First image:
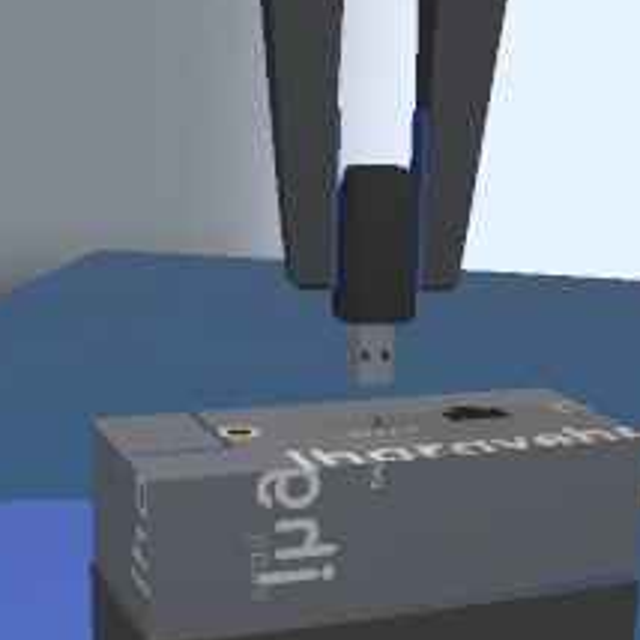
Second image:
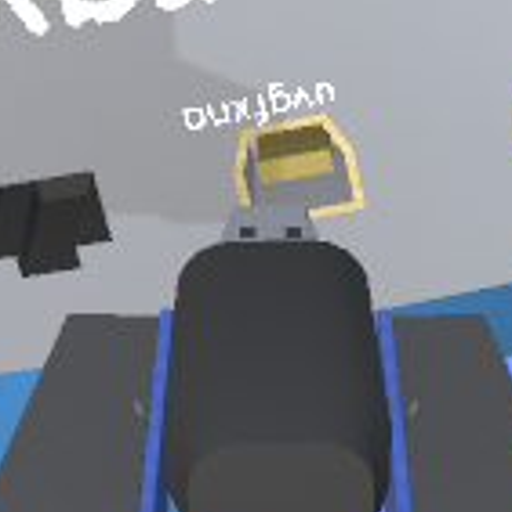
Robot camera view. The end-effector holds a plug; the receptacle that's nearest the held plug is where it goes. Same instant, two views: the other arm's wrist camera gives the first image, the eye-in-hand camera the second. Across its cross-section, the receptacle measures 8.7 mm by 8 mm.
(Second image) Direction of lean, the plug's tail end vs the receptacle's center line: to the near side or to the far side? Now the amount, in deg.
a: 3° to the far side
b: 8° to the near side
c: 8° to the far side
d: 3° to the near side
d

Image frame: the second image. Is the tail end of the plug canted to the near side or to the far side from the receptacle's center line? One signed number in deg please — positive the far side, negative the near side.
-3

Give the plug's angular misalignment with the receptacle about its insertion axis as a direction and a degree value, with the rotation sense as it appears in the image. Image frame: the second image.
clockwise 12 deg

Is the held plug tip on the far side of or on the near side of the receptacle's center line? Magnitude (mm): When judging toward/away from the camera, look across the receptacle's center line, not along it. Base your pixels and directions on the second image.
far side, 3.2 mm

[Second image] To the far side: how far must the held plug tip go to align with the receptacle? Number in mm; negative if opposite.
-3.2

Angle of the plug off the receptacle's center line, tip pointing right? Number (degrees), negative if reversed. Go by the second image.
-1
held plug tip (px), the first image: (370, 380)
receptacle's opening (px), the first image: (360, 423)
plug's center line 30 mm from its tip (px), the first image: (376, 217)
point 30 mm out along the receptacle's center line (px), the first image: (366, 257)
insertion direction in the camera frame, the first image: [-0.04, 0.98, 0.19]
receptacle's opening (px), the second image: (295, 170)
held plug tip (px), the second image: (269, 243)
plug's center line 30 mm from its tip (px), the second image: (277, 435)
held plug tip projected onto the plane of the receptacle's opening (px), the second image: (269, 204)
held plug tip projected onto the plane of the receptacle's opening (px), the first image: (369, 418)

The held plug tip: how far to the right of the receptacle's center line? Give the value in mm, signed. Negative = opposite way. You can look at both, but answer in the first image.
1.5
